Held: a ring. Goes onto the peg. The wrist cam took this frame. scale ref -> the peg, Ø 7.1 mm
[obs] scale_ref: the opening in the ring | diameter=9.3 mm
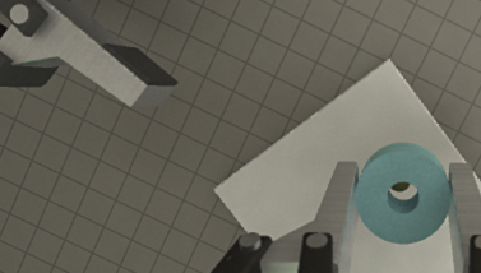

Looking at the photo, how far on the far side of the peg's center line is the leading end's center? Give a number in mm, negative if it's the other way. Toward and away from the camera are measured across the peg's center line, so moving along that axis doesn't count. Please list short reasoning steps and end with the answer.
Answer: Leading end at (403, 185), peg at (399, 181)
Gap along the axis ≈ 3.2 mm
Pushed straight on, it lands at (403, 182)
Its miss has a component of 0.6 px away from the camera
Scale that way ≈ 3.06 px/mm
Offset = 0.6 / 3.06 = 0.2 mm
Final answer: 0.2

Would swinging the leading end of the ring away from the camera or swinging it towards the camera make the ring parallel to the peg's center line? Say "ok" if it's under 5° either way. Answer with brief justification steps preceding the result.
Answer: If it were straight, the ring would be seen about 18° from end-on
It's seen about 17° from end-on
Its tail end leans 18 - 17 = 1° towards the camera, so its leading end points away from the camera
Final answer: ok

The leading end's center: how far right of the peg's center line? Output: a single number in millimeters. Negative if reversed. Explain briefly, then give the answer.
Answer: Leading end at (403, 185), peg at (399, 181)
Gap along the axis ≈ 3.2 mm
Pushed straight on, it lands at (403, 182)
Its miss has a component of 4.4 px right
Scale that way ≈ 3.14 px/mm
Offset = 4.4 / 3.14 = 1.4 mm
Final answer: 1.4

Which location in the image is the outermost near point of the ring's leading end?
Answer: (406, 142)

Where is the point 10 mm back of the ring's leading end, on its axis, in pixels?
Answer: (403, 195)

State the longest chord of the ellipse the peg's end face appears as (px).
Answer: 22 px

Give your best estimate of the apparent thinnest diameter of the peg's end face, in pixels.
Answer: 22 px

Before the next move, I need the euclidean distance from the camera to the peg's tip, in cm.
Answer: 14.9 cm

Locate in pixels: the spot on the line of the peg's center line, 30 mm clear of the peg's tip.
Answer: (396, 218)

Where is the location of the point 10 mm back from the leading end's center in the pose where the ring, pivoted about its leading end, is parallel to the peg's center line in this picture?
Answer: (403, 196)
